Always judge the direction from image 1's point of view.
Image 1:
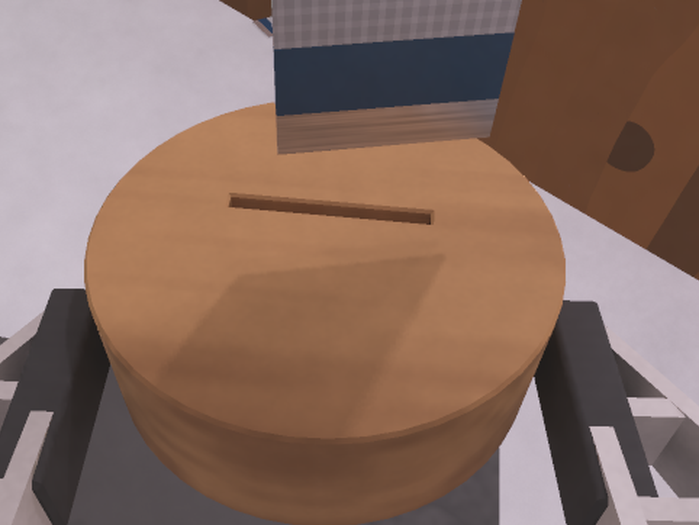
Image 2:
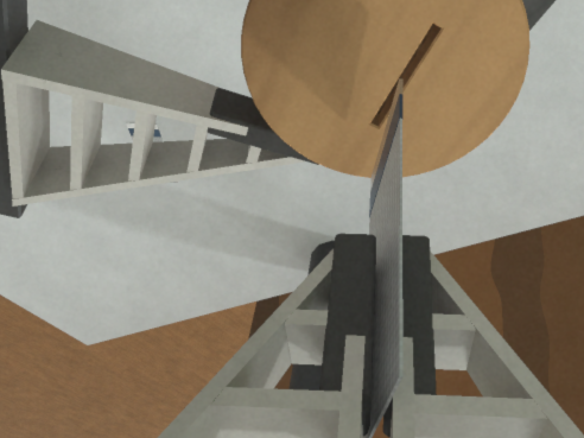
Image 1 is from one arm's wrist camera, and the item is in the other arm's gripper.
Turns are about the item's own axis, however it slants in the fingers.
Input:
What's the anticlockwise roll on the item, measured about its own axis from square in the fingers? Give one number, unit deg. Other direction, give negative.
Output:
-12
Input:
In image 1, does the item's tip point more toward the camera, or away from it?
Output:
Away
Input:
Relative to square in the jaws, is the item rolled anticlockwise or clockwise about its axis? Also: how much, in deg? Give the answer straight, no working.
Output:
Clockwise, 12°
